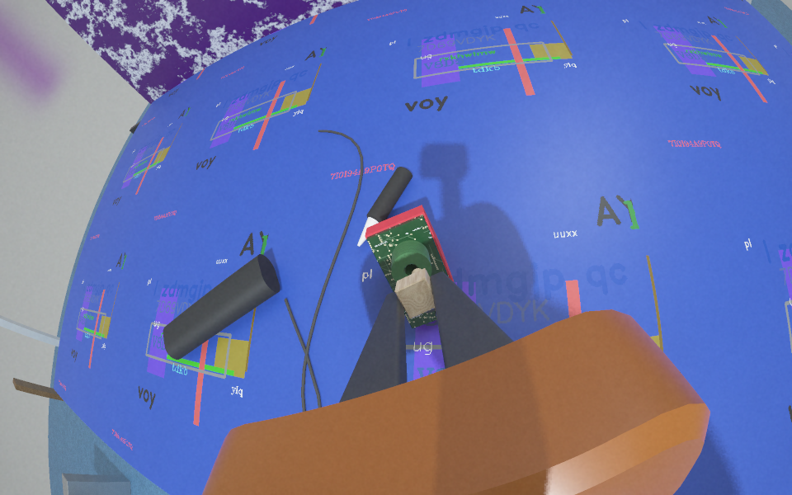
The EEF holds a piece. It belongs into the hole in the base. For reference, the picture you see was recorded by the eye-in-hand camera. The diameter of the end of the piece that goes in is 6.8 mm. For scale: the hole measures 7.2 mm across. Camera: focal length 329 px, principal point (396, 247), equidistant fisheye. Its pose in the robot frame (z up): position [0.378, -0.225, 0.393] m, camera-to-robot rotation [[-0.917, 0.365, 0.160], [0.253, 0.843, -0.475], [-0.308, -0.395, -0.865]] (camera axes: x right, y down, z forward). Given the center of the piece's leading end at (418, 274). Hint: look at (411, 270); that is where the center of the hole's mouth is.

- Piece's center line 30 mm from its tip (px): (417, 295)
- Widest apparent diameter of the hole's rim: 14 px
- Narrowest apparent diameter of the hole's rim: 12 px
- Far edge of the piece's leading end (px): (418, 280)
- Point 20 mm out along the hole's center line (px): (413, 290)
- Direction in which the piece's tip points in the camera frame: [0.07, -0.23, 0.97]
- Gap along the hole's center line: 3.4 mm
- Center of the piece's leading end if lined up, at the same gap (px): (411, 273)
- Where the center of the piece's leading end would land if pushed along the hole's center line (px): (417, 271)

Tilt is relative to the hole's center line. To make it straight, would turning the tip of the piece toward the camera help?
Yes

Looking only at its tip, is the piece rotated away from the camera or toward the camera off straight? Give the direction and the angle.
Away from the camera, 10°

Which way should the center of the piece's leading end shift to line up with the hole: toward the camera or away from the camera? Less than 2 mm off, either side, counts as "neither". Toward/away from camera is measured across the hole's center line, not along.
neither

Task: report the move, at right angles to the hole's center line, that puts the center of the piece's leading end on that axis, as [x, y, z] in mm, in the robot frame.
[2.9, -1.0, 1.3]

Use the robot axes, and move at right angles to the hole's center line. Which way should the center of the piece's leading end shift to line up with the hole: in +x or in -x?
+x

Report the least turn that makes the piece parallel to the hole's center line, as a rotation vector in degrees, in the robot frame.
[-11, 0, 0]

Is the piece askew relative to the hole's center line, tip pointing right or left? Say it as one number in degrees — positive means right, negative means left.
+3

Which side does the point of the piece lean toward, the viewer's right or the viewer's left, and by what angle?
The viewer's right, 3°
